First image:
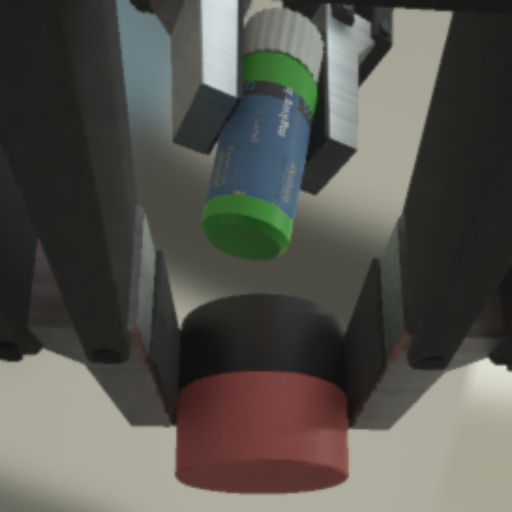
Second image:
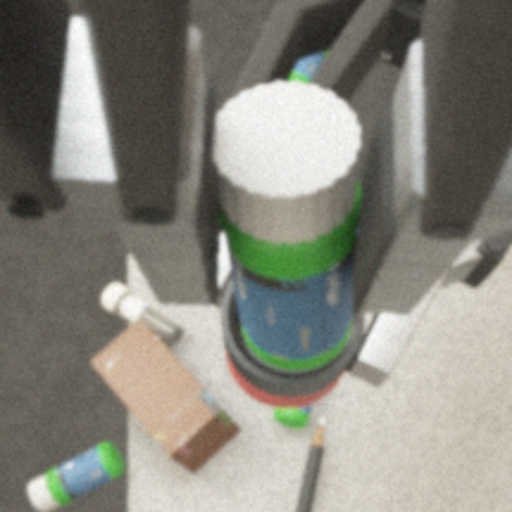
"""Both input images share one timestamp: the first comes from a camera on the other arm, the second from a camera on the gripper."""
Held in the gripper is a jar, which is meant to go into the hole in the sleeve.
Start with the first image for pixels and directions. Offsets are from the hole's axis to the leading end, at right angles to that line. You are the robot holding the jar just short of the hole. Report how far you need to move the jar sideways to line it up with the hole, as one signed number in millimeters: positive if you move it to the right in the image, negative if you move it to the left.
+5 mm
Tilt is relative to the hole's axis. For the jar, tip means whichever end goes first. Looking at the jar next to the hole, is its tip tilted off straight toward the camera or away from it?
Its tip is tilted off away from the camera.
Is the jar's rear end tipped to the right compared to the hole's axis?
Yes
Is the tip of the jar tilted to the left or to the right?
The tip is tilted to the left.
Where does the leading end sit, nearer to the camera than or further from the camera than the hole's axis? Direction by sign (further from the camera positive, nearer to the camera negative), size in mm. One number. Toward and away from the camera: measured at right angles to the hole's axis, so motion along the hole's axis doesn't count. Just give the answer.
11
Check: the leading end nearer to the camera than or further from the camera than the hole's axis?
Further
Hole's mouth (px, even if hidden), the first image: [262, 334]
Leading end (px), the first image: [243, 243]
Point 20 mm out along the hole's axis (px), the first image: [263, 260]
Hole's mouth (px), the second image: [293, 314]
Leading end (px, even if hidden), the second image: [297, 325]
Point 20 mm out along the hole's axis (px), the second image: [297, 290]
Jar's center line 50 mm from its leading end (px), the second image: [287, 181]
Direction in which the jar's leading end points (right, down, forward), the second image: [0.03, 0.46, 0.89]
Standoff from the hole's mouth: 32 mm
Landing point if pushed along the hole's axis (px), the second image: [290, 359]
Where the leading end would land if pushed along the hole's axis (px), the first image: [242, 352]
